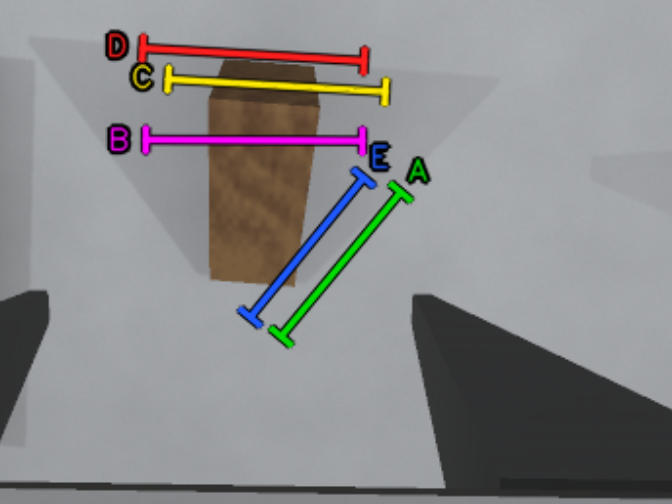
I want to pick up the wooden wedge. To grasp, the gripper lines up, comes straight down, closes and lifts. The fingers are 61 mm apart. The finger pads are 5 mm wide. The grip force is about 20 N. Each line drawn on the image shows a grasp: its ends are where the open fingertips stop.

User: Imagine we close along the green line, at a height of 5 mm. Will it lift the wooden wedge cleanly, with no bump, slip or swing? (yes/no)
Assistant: no
